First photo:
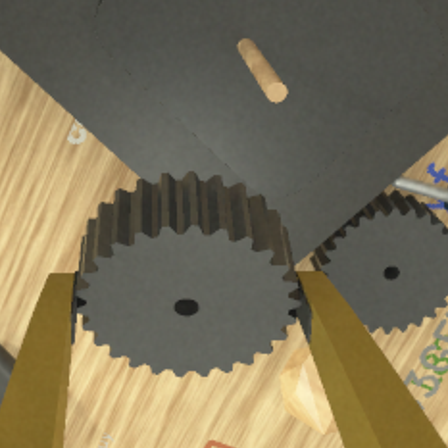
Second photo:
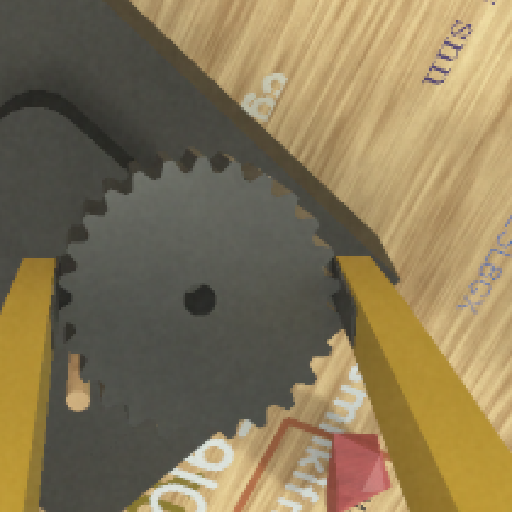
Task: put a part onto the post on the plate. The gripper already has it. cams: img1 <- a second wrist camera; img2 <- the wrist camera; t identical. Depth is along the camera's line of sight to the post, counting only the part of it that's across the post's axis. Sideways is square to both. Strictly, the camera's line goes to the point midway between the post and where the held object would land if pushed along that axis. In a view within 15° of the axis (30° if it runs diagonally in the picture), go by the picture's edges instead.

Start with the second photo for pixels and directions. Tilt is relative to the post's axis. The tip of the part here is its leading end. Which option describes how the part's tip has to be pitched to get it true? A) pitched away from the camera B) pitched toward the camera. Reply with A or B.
B
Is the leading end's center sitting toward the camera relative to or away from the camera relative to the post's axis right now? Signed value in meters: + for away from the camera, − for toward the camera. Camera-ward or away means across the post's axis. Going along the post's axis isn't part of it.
-0.036
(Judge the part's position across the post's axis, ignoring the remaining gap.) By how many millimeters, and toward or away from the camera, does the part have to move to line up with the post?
36 mm away from the camera.
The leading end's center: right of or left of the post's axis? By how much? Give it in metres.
Right, 0.023 m
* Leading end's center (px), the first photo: x=184, y=251
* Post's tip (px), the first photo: x=276, y=92
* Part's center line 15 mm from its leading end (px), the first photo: x=186, y=299
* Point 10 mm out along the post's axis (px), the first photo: x=284, y=104
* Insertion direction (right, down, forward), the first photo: [0.02, -0.29, 0.96]
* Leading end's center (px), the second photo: x=188, y=277
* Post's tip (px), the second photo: x=77, y=400
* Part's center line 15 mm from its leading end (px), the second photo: x=198, y=296
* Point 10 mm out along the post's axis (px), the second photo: x=76, y=431
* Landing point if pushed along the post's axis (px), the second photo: x=184, y=248
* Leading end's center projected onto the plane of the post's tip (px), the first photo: x=180, y=230
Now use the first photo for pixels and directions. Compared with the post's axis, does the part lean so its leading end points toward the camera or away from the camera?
Toward
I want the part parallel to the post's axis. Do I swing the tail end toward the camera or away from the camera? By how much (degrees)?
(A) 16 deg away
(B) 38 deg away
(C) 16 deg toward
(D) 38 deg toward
C
